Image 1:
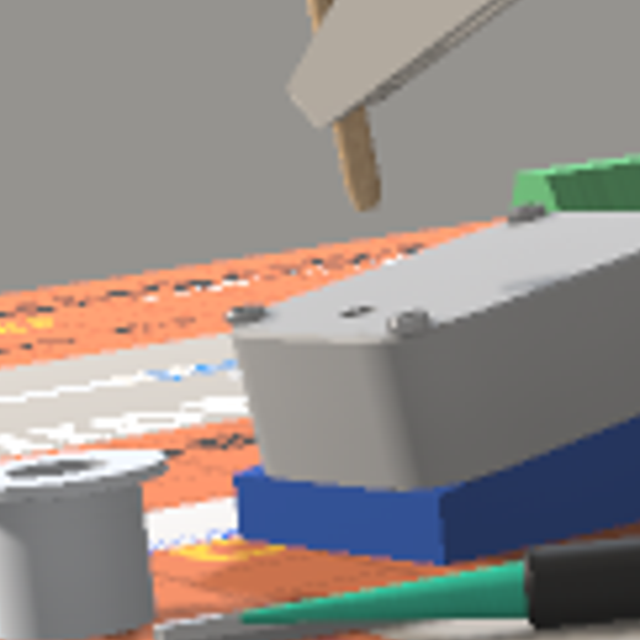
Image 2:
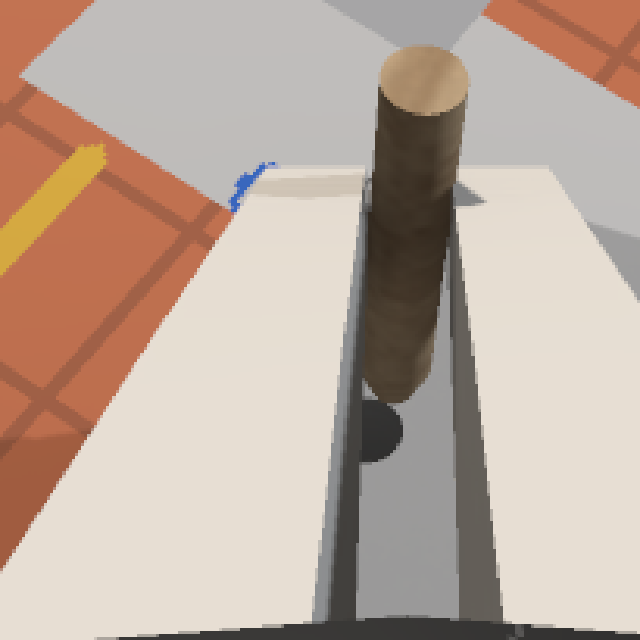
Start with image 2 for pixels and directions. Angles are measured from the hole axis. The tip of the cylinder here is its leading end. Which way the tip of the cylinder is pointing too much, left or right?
It points too much to the left.
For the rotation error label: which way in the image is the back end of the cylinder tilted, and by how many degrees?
Right, 3°
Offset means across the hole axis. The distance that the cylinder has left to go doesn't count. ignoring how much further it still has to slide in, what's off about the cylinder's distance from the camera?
it's too close
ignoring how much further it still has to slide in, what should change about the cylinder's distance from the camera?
make it farther
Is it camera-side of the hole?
Yes.
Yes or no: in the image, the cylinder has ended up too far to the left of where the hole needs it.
No
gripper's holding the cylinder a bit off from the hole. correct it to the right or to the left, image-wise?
to the left
